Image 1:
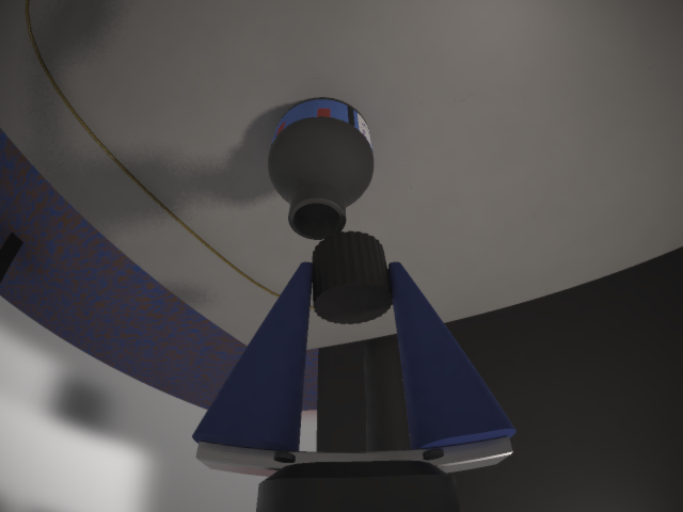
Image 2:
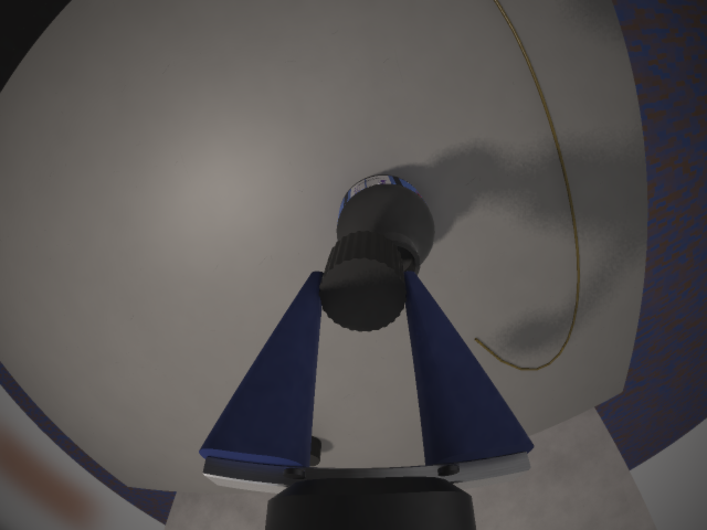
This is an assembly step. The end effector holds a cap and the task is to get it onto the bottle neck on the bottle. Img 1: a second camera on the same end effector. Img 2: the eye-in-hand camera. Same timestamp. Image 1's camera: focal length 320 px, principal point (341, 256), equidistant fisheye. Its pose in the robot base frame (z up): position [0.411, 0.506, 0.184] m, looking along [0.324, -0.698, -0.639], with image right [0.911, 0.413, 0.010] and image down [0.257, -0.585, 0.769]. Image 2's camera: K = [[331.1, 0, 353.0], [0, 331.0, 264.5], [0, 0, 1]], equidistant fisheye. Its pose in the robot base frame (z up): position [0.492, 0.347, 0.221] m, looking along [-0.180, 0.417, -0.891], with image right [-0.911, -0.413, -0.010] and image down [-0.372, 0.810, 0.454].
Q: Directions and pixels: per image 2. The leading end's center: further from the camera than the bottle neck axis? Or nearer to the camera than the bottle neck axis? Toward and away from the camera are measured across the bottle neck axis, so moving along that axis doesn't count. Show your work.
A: Image 2: leading end at (365, 265), bottle neck at (393, 266)
Image 1: leading end at (348, 256), bottle neck at (317, 221)
Let g be the gap along the axis, d the offset away from image 2's camera, and s the offset to the right in image 2
s ≈ -12.9 mm
In image 2 it looks -3.2 mm out along the axis: 0.47 g + 0.88 d + 0.07 s = -3.2
In image 1 it looks 15.0 mm out along the axis: 0.7 g - 0.69 d + 0.18 s = 15.0
Solving: g = 14.5 mm, d = -10.4 mm
Final answer: Nearer

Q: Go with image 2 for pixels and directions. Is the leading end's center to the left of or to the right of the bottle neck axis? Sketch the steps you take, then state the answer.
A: Leading end at (365, 265), bottle neck at (393, 266)
Gap along the axis ≈ 14.6 mm
Pushed straight on, it lands at (364, 251)
Its miss has a component of 26.6 px to the left
Scale that way ≈ 2.05 px/mm
Offset = 26.6 / 2.05 = 13.0 mm
Final answer: Left
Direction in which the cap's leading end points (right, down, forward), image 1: [-0.07, -0.76, 0.64]
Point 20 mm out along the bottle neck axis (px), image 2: (397, 287)
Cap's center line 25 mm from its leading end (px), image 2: (362, 295)
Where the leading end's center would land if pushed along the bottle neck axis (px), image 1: (347, 233)

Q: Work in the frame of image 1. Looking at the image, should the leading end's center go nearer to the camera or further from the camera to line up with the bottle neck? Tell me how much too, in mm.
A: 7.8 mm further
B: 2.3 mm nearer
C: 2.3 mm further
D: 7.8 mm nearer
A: D

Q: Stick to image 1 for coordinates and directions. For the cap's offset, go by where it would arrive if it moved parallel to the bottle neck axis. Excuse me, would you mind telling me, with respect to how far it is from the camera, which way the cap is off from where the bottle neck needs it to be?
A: Too far from the camera
